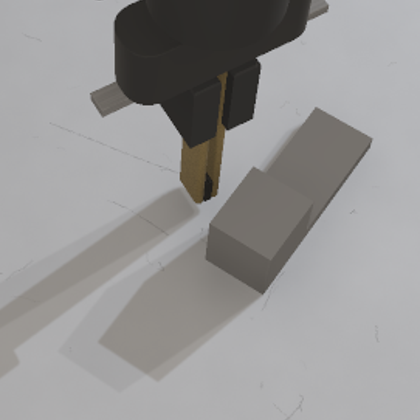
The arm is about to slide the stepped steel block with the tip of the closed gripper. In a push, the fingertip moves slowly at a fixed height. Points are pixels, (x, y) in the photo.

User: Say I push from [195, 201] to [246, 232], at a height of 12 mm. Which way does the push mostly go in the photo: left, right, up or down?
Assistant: right

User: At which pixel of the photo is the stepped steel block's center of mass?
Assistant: [273, 213]

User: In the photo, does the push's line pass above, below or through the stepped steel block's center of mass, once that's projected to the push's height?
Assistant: Below it

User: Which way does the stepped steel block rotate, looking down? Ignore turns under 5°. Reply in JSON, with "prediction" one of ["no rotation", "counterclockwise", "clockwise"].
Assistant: {"prediction": "counterclockwise"}
